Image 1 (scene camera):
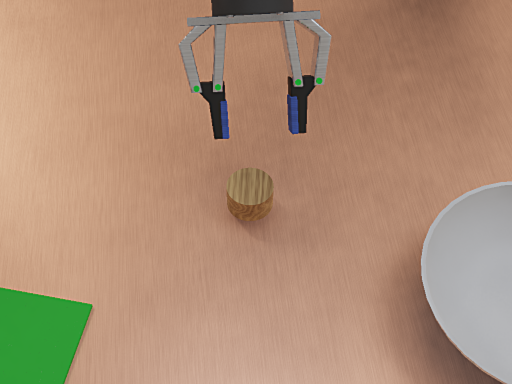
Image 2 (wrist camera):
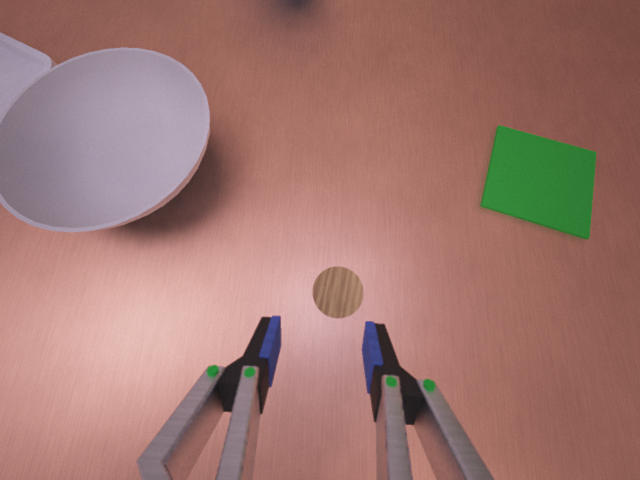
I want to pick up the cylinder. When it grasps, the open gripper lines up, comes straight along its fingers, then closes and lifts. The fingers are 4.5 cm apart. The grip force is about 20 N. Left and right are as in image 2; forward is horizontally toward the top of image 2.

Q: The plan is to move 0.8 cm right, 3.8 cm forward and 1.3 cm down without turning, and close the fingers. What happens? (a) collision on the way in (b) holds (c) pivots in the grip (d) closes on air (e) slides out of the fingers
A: d

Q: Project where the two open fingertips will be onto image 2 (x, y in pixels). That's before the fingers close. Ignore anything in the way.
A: (299, 266) and (370, 270)
